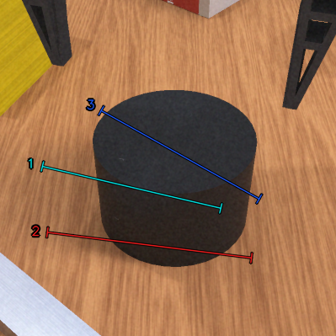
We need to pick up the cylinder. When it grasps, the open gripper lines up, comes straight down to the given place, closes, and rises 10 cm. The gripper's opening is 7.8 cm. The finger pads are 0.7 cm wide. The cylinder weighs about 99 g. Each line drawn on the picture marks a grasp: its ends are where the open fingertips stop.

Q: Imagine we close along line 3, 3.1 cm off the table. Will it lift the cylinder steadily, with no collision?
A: Yes
